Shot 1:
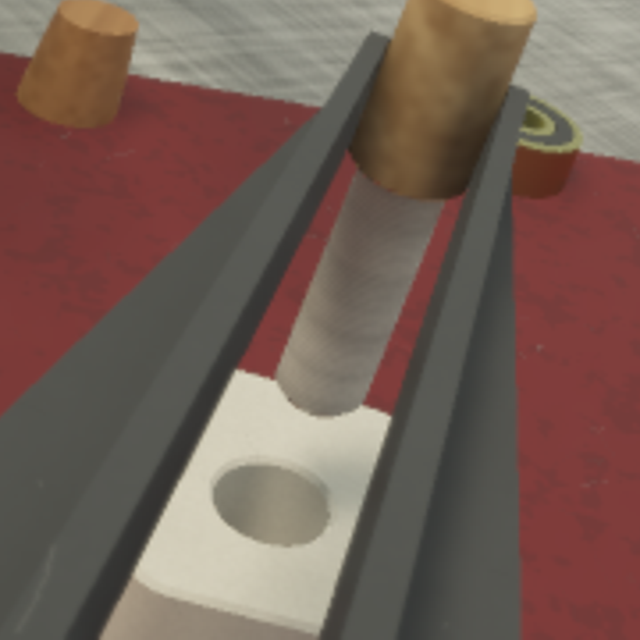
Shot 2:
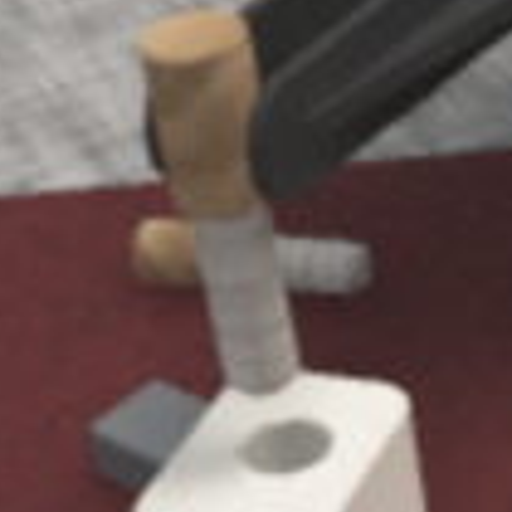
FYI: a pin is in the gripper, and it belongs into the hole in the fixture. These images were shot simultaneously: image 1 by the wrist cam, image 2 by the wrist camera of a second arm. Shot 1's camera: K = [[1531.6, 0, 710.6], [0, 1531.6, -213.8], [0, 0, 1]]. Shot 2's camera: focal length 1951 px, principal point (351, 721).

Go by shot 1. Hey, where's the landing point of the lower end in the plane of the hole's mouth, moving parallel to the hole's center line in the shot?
(278, 489)
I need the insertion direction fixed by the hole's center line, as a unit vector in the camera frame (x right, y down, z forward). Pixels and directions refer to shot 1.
[-0.38, 0.91, 0.13]
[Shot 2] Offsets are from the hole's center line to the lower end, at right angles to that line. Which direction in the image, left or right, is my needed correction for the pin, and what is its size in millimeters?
Right, 1 mm
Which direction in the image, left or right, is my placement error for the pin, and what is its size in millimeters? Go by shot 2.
Left, 1 mm
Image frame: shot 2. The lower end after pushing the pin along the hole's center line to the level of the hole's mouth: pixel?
(279, 451)
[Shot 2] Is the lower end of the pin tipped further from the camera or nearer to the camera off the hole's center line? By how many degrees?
1 degree nearer
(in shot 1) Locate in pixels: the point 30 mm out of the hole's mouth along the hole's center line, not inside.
(375, 248)
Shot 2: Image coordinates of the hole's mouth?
(286, 444)
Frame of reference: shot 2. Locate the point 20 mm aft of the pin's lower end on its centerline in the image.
(236, 246)
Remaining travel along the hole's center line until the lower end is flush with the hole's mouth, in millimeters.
11 mm
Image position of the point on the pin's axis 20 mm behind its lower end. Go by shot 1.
(383, 229)
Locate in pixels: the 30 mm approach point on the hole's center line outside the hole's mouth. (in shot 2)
(245, 250)
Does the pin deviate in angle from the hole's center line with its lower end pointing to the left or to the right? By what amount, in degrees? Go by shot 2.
0 degrees
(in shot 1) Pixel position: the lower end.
(316, 395)
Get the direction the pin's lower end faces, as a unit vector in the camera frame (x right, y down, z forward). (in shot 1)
[-0.38, 0.91, 0.15]
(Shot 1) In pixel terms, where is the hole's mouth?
(274, 499)
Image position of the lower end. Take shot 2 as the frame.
(264, 381)
